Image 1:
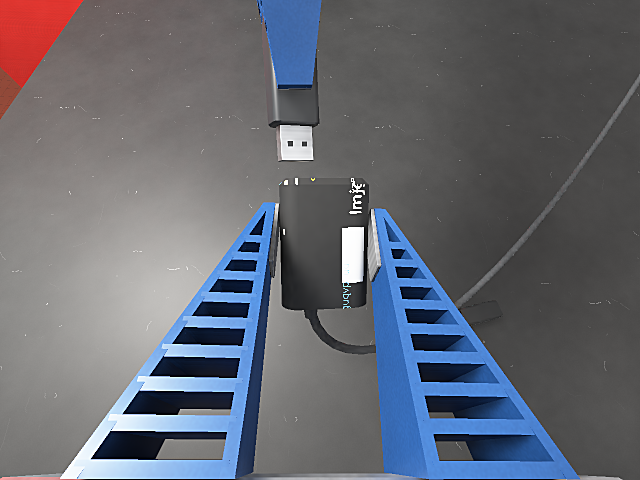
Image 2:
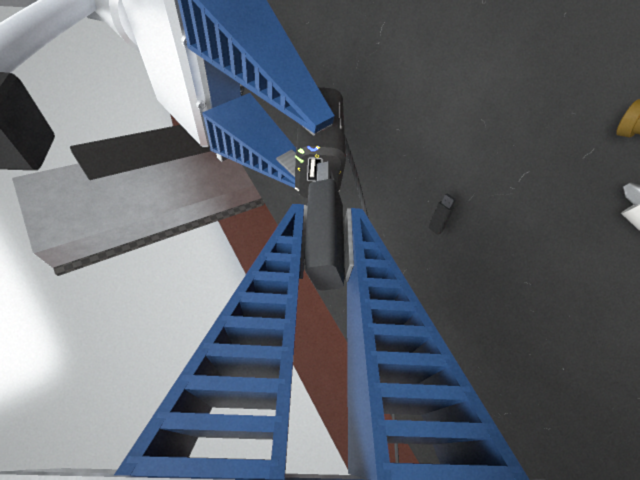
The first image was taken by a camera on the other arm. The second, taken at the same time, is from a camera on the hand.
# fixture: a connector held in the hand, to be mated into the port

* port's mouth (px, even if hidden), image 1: (309, 178)
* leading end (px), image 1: (295, 161)
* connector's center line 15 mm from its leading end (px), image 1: (293, 117)
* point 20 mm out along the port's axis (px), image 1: (309, 118)
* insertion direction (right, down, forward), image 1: [0.00, 0.99, 0.15]
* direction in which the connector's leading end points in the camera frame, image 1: [0.04, 0.98, 0.17]
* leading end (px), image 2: (326, 173)
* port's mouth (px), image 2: (314, 170)
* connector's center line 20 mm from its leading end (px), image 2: (326, 211)
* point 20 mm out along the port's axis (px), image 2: (313, 206)
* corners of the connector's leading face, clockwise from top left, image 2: (317, 163), (328, 161), (335, 183), (325, 185)
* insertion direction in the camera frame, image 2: [0.01, -0.84, 0.55]
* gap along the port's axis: 6 mm
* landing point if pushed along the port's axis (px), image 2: (326, 162)
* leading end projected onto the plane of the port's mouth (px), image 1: (296, 179)
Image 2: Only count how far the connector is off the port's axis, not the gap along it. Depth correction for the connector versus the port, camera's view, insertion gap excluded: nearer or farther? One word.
farther
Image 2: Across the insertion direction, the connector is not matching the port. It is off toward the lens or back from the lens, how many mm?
Toward the lens, 4 mm.
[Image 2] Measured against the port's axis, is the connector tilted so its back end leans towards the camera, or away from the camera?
towards
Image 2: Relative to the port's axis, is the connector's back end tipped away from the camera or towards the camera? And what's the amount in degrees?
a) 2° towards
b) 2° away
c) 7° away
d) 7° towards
a
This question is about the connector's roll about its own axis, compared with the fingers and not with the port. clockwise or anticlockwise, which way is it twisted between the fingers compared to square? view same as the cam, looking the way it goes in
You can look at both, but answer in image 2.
anticlockwise
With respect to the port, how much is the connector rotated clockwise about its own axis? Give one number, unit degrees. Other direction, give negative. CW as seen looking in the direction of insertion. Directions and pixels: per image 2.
-20
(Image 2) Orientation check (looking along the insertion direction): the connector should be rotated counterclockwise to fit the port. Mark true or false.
False
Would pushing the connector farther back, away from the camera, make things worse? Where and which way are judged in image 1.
Yes
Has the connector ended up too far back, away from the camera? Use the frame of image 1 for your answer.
Yes
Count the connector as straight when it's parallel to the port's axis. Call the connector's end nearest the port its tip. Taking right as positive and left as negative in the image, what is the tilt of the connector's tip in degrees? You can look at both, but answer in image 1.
2°
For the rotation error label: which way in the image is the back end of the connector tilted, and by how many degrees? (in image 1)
Left, 2°
